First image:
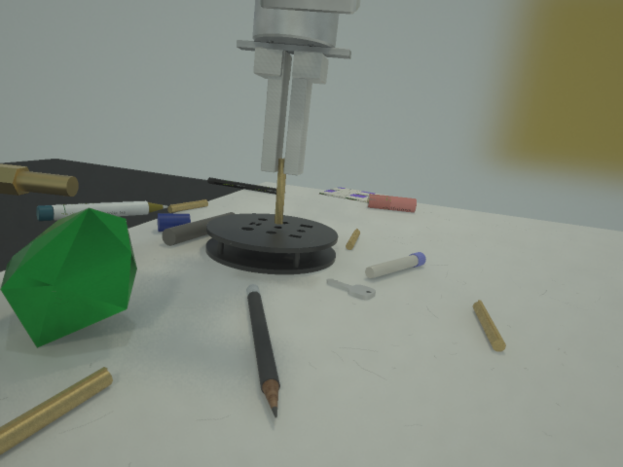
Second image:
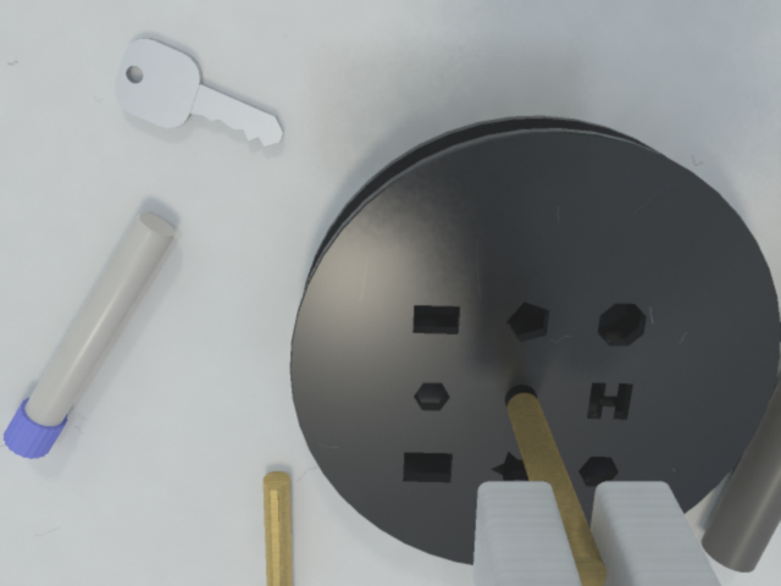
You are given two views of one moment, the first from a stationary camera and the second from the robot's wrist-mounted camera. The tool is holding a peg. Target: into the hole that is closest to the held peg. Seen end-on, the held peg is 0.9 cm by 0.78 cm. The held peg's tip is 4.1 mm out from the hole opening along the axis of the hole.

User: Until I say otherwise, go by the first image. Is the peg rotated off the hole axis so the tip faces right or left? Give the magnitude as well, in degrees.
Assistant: 0.7° right
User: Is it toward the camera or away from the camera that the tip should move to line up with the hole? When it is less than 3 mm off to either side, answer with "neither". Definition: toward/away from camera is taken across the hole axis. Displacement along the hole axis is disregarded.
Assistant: neither
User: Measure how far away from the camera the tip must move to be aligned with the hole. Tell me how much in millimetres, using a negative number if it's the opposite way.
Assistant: 0
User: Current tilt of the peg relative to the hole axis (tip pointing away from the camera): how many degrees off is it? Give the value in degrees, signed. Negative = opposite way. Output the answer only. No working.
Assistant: 2.1
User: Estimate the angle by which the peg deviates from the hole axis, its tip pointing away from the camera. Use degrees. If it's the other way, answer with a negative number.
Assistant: 2.1
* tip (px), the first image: [278, 223]
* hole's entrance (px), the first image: [278, 227]
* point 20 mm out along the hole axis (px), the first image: [279, 206]
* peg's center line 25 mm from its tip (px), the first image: [280, 196]
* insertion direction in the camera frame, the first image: [-0.10, 0.96, 0.26]
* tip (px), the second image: [523, 407]
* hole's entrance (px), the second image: [520, 399]
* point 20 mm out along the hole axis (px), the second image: [535, 444]
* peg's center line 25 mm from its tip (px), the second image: [543, 464]
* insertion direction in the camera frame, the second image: [0.00, -0.37, 0.93]
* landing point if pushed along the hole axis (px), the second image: [520, 398]
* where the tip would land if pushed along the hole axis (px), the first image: [278, 227]
